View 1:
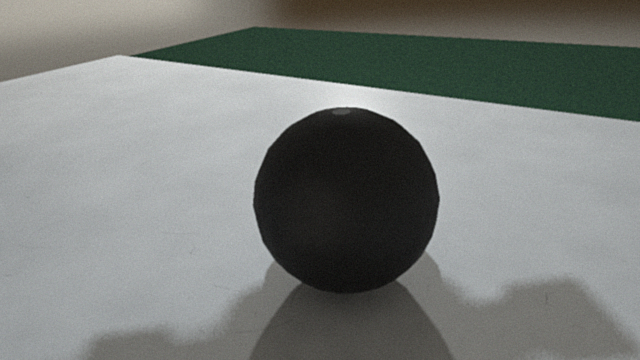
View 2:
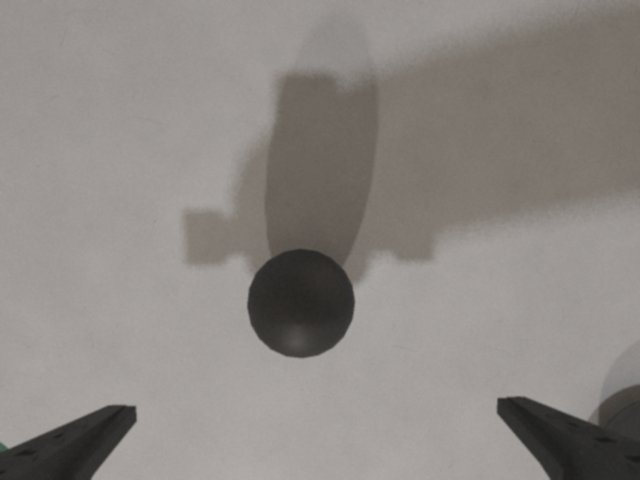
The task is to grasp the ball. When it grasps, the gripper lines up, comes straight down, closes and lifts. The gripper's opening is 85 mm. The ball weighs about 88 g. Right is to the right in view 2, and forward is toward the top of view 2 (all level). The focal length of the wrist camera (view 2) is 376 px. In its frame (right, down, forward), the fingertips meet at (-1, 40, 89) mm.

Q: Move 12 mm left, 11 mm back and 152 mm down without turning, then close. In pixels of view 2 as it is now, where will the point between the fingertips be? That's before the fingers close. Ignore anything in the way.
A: (296, 295)

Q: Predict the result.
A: It's held firmly, and lifts cleanly.

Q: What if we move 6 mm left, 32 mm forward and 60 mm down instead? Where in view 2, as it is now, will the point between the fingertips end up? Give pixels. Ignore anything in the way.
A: (300, 244)

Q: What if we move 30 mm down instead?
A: (317, 356)

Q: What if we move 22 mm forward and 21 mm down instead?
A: (317, 296)

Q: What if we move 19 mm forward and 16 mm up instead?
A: (318, 360)
